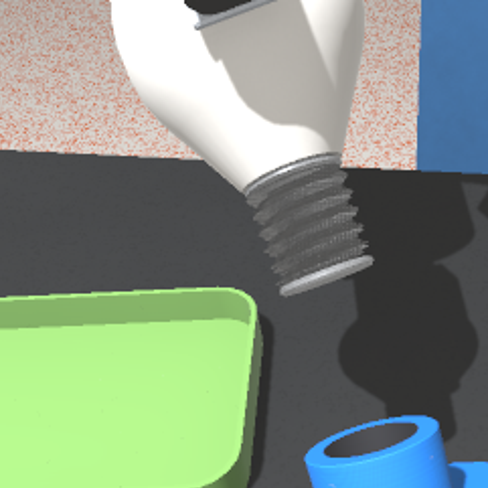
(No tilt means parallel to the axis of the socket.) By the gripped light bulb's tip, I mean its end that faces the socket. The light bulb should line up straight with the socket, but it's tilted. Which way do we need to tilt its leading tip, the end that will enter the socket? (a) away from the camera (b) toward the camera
a

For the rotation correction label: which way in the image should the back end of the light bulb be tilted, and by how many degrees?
Right, 4°
